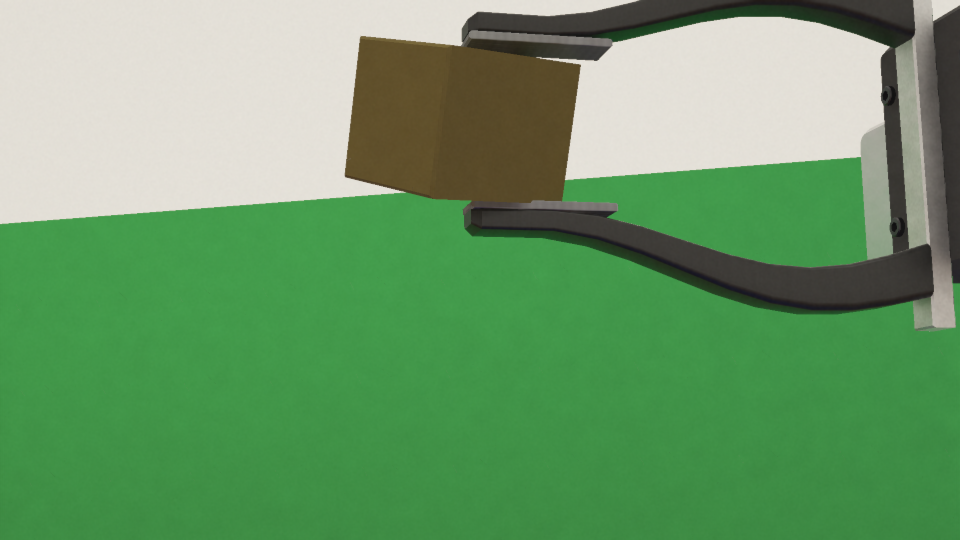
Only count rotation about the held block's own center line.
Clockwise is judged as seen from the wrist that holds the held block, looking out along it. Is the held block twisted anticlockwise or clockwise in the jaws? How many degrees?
anticlockwise, 18 degrees
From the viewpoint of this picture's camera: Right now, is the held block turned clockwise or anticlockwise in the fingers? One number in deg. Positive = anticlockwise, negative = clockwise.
-18
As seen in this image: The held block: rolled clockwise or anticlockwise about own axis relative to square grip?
clockwise
